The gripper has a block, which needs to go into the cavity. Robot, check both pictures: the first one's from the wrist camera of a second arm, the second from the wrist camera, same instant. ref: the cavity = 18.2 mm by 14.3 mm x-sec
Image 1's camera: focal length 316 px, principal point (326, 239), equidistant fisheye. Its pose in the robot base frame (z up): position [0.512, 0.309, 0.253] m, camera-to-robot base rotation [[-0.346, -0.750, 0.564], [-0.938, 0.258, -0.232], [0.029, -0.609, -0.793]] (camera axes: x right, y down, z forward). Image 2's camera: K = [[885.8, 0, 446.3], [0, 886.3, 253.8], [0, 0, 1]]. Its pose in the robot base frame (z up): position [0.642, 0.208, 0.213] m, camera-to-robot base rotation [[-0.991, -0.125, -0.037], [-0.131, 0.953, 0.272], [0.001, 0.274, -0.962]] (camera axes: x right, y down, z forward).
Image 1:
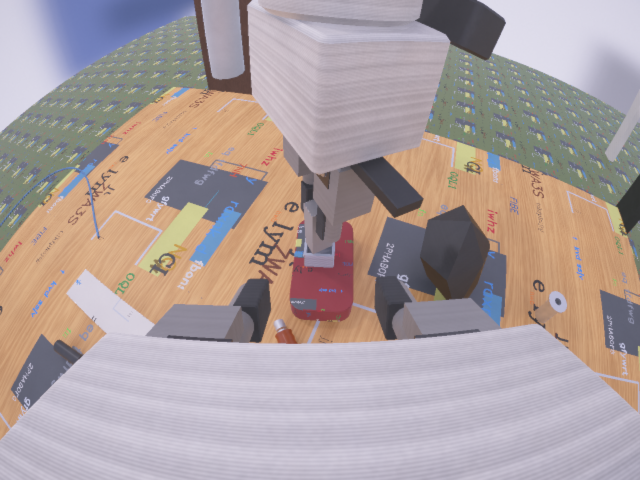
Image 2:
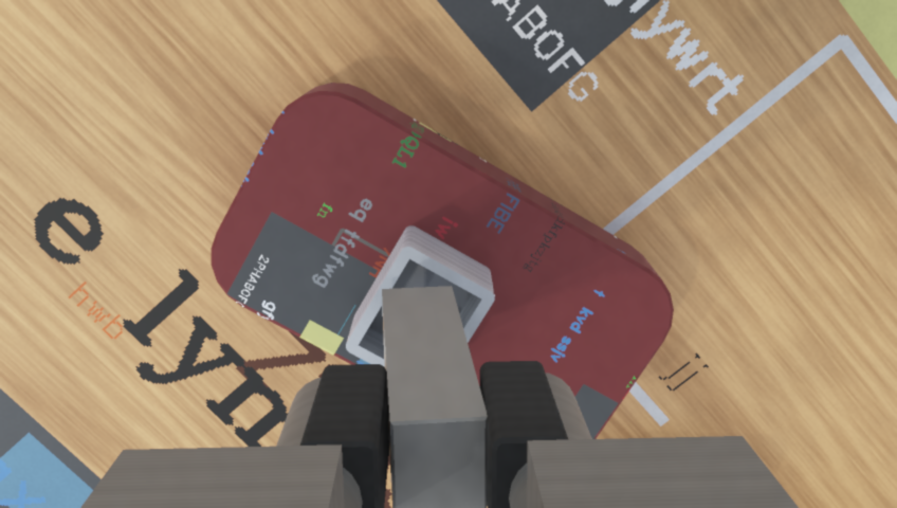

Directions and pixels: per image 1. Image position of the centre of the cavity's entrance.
(319, 245)

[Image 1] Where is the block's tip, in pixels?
(318, 243)

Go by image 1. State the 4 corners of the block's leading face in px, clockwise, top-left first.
(305, 241), (324, 233), (332, 245), (312, 254)

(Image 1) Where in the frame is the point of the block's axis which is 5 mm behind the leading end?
(318, 240)

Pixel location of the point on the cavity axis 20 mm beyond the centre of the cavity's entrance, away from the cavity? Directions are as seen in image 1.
(320, 227)

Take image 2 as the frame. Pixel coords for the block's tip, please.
(417, 329)

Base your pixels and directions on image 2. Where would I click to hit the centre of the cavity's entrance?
(419, 322)

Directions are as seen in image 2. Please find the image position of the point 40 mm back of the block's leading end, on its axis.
(436, 453)

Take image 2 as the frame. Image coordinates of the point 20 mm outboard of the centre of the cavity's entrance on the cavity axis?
(415, 368)

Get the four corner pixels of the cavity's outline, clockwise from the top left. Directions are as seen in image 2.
(409, 258), (482, 299), (429, 383), (358, 345)

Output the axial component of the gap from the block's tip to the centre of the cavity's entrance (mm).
2.1 mm

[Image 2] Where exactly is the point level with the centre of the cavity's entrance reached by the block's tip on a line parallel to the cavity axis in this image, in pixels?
(418, 325)

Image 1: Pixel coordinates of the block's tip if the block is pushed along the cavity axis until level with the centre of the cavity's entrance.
(318, 245)

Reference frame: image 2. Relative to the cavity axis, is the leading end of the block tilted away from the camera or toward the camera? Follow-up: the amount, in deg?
toward, 2 degrees

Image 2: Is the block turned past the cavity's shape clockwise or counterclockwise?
counterclockwise

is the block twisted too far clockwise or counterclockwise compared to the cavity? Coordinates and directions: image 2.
counterclockwise

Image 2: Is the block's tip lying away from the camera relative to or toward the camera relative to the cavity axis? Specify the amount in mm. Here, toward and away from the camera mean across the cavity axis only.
away, 0.5 mm

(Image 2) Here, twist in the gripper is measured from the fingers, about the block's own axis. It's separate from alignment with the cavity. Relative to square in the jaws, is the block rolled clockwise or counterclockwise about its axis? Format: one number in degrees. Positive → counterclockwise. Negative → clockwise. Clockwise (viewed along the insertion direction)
0

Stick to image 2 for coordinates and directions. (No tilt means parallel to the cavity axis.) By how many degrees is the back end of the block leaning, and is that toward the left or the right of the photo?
5°, toward the right.

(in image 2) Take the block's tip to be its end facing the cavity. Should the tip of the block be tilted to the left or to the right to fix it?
The tip should be tilted to the right.

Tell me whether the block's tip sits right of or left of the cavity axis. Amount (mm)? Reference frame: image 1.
left, 0.6 mm
